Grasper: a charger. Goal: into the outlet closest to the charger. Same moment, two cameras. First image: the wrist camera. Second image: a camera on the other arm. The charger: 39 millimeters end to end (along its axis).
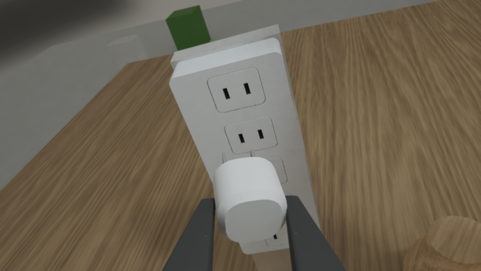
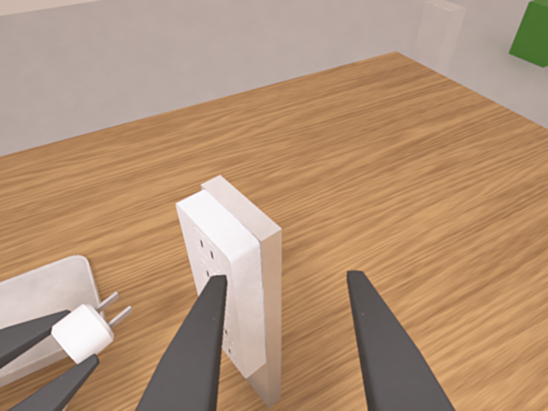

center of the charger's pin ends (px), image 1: (237, 155)
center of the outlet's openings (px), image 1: (236, 91)
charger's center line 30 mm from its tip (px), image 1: (249, 204)
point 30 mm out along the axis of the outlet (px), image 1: (235, 118)
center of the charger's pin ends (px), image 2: (124, 301)
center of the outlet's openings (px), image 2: (206, 249)
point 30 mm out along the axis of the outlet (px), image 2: (166, 272)
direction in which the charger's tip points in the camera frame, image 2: [0.65, -0.55, 0.53]
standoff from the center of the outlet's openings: 59.2 mm
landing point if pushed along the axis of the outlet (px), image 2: (208, 252)
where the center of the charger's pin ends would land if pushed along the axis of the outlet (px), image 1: (240, 92)
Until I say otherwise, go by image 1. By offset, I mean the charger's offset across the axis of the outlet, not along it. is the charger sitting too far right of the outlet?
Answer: yes
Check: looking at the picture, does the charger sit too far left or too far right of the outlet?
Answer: Too far right
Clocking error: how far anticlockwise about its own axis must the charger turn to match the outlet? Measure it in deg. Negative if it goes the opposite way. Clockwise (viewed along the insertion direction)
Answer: 13
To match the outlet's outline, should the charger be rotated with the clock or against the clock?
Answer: against
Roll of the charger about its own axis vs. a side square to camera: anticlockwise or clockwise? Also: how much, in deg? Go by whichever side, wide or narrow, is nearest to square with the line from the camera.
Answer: clockwise, 8 deg
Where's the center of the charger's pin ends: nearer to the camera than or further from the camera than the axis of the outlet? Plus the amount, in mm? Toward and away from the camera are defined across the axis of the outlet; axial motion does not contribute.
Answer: further, 0.9 mm
